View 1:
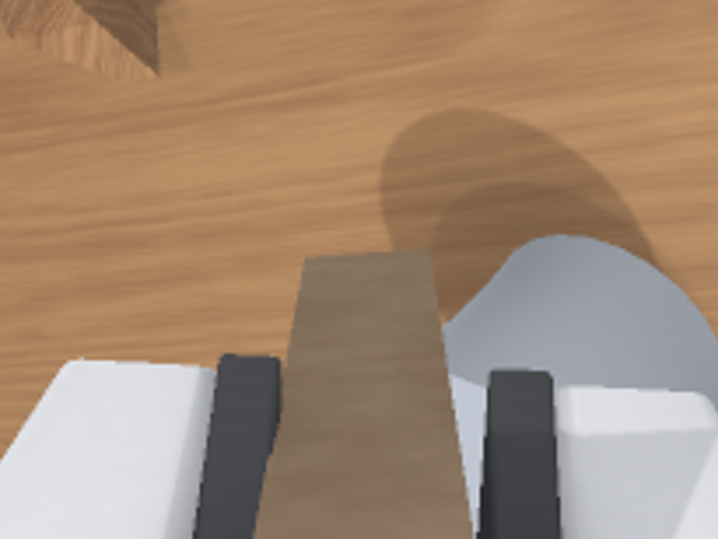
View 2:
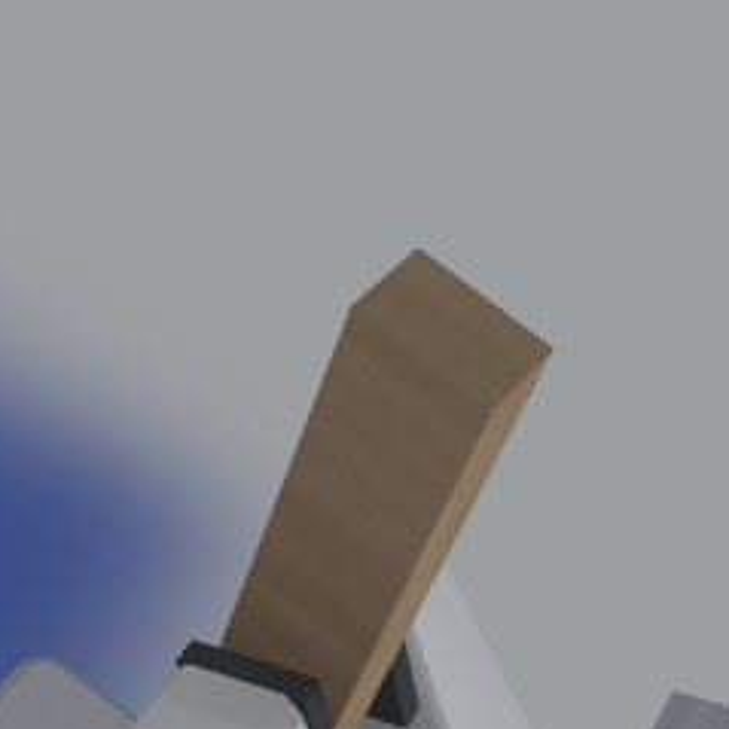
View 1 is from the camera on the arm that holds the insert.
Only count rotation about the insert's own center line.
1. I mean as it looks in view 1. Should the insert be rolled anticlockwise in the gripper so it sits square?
no

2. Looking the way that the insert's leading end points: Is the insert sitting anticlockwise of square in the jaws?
yes

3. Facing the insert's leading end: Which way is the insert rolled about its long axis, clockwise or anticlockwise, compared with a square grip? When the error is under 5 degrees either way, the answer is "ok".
clockwise

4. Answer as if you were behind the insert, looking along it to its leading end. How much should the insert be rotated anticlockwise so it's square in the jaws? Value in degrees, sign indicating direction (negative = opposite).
-6.9
